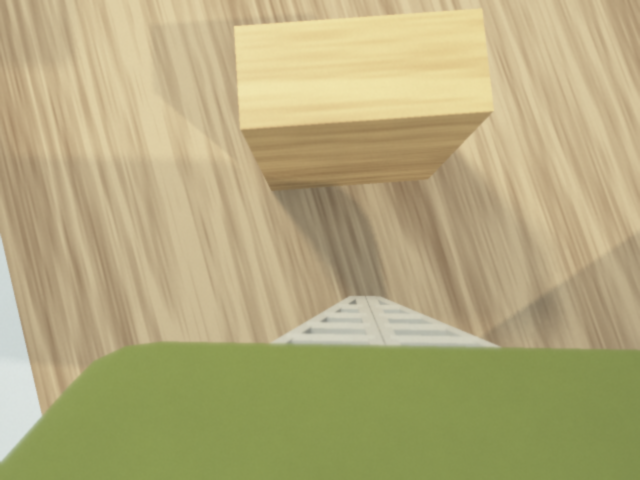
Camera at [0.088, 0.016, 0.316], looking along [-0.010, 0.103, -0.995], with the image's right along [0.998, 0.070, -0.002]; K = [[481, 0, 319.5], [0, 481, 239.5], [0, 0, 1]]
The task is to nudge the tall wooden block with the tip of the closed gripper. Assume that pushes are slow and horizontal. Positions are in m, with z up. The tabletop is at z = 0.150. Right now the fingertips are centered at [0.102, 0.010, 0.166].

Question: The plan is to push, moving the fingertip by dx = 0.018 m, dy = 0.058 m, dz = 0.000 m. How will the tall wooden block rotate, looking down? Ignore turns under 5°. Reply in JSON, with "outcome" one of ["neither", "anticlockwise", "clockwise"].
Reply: {"outcome": "anticlockwise"}

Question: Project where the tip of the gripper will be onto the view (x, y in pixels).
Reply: [432, 135]
